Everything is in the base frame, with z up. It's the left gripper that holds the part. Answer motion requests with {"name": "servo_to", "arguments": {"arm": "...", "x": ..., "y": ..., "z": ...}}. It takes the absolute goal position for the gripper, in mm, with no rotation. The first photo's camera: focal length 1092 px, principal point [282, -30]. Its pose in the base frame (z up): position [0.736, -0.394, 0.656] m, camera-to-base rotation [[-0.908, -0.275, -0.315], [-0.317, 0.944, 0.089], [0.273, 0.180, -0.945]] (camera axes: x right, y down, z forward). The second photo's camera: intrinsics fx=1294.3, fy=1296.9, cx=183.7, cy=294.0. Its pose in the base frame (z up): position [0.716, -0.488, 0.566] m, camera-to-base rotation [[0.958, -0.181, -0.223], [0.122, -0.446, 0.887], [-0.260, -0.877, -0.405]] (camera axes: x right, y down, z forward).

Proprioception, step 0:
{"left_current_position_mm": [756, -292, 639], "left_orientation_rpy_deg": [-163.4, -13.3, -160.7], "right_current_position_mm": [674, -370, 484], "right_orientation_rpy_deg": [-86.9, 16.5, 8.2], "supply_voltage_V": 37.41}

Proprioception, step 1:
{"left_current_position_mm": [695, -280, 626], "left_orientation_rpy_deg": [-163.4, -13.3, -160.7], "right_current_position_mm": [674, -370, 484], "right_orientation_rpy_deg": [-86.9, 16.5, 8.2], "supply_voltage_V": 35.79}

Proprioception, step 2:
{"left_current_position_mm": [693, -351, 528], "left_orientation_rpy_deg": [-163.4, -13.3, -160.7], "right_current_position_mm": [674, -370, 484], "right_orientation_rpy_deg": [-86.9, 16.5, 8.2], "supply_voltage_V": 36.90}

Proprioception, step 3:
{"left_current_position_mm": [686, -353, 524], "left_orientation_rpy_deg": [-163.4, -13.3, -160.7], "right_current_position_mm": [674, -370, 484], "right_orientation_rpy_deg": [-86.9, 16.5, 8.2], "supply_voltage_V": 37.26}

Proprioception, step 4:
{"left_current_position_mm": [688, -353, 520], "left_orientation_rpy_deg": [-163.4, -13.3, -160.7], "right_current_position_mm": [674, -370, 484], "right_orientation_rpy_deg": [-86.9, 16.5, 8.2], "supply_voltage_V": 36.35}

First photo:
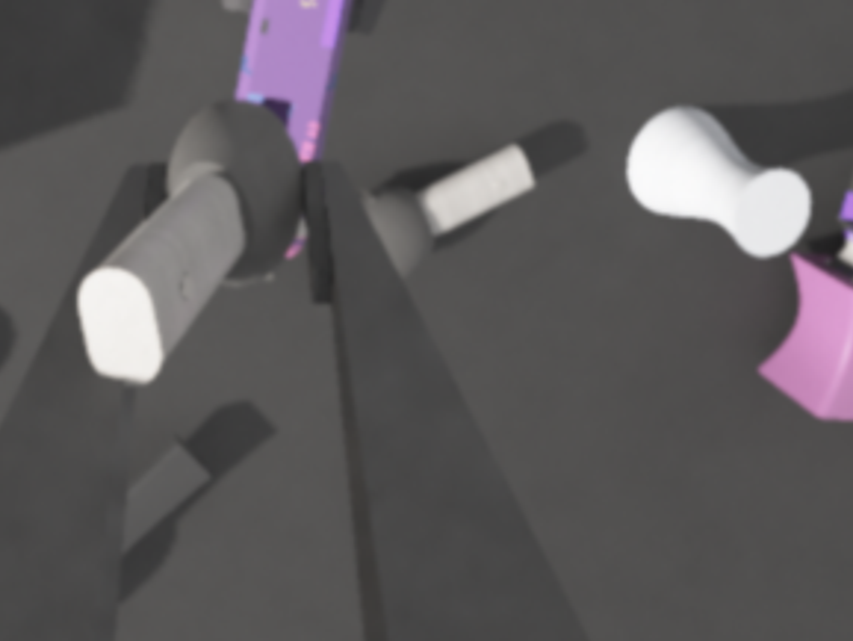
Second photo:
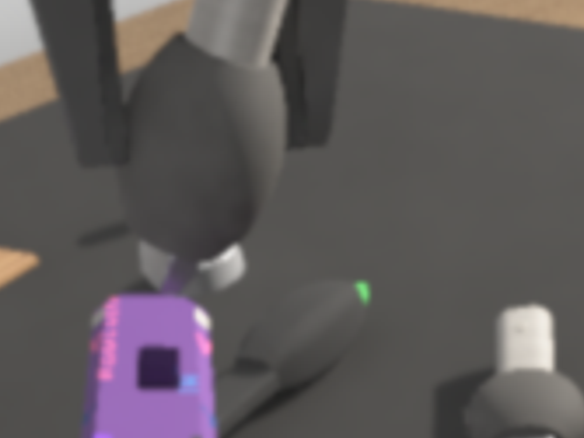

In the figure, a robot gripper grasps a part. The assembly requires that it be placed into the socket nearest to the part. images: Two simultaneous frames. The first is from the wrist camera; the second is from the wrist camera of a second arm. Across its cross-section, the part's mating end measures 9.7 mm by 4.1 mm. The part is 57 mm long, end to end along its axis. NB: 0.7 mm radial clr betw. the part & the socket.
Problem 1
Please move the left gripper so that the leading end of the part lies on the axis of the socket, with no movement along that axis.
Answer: {"name": "servo_to", "arguments": {"arm": "left", "x": 688, "y": -353, "z": 520}}
